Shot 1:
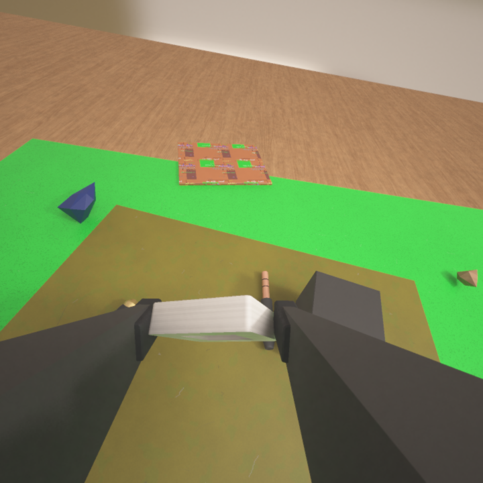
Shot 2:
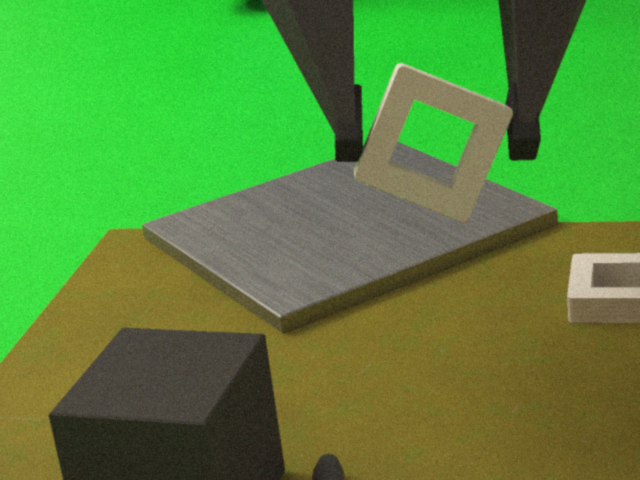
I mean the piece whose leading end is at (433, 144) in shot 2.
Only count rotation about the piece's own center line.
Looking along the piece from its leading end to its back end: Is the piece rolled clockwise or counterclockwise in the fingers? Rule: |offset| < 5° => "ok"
clockwise

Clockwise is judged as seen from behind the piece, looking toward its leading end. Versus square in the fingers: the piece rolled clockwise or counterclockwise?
counterclockwise
